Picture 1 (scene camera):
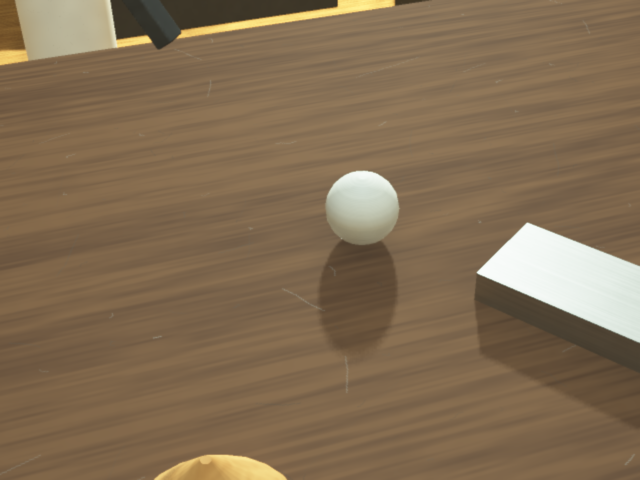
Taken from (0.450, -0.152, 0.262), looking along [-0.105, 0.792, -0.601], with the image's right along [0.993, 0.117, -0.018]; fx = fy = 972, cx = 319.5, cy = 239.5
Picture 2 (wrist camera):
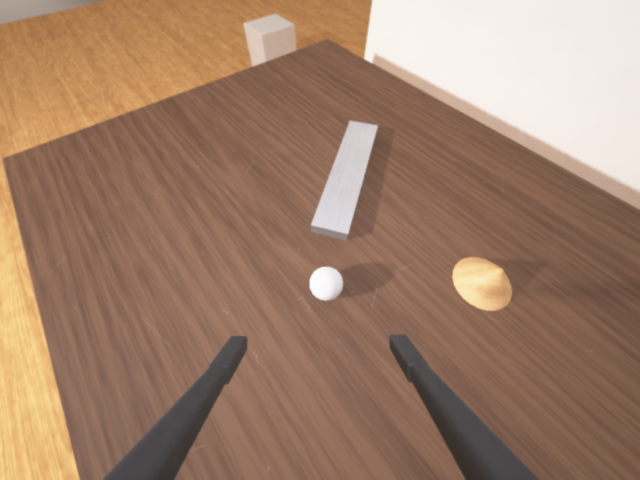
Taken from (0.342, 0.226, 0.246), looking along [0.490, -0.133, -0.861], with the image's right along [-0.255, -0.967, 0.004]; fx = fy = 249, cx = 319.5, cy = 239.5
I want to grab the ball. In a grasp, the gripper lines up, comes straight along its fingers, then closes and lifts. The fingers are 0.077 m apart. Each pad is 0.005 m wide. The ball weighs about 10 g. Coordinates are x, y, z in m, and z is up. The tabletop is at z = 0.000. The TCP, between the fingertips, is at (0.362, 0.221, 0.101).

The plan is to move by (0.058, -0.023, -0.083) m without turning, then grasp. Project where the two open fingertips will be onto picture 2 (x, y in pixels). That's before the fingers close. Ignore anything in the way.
(286, 286) and (366, 285)

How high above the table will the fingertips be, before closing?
0.018 m

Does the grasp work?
Yes

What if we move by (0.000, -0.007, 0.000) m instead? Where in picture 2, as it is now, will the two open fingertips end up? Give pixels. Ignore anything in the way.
(260, 339) and (400, 338)

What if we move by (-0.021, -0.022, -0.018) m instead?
(297, 375) and (430, 374)

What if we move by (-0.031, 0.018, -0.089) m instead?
(257, 407) and (355, 406)

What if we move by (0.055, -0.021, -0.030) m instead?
(276, 266) and (376, 265)
